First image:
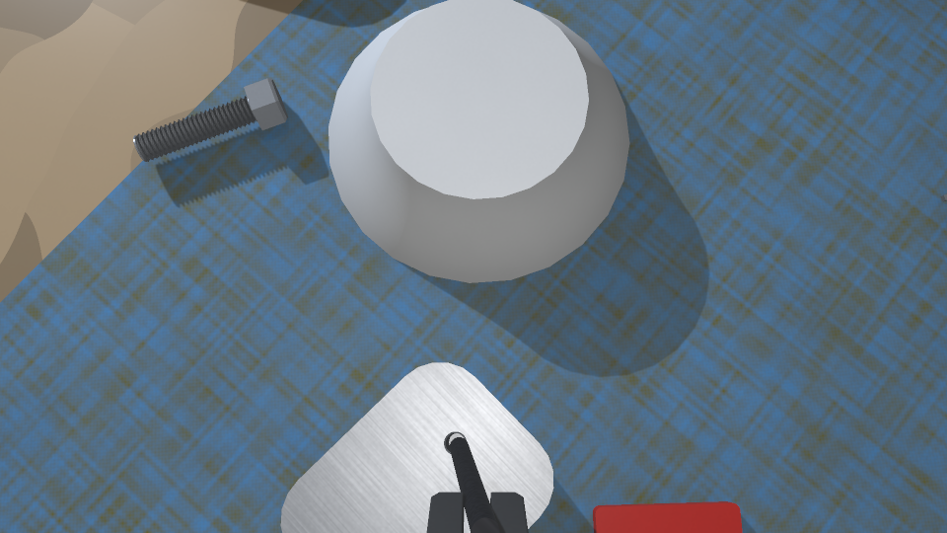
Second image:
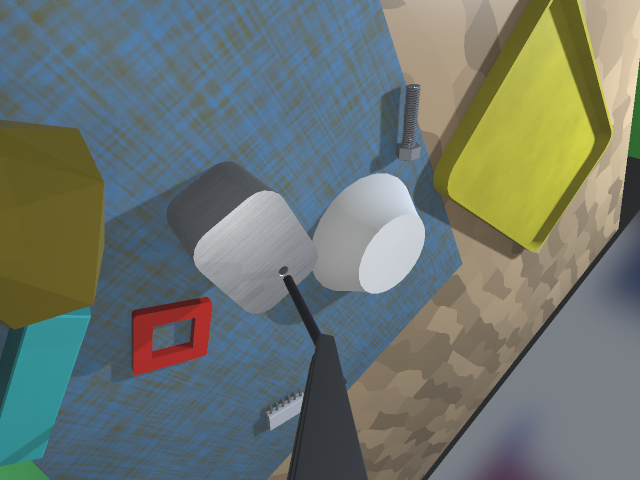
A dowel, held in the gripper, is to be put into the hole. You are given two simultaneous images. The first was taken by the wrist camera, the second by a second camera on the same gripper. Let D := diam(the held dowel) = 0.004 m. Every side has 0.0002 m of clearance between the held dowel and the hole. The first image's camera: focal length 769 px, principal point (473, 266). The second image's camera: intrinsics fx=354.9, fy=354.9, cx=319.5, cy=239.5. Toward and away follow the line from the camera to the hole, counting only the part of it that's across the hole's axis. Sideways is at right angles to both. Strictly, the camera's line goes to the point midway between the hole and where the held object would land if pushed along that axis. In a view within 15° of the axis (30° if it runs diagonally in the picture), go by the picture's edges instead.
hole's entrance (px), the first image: (455, 443)
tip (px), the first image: (459, 446)
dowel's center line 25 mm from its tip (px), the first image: (468, 477)
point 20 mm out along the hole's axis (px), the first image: (453, 444)
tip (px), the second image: (287, 278)
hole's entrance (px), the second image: (283, 271)
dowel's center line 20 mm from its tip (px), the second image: (303, 310)
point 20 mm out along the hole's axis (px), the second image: (308, 296)
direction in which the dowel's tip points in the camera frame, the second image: [-0.38, -0.53, 0.76]
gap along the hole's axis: 4.9 mm
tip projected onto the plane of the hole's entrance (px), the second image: (282, 272)
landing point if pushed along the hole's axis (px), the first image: (459, 446)

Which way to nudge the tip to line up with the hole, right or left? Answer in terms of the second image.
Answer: right

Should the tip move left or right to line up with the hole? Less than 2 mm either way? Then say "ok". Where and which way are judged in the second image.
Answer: ok

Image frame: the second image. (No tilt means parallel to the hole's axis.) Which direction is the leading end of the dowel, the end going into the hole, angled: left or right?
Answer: right
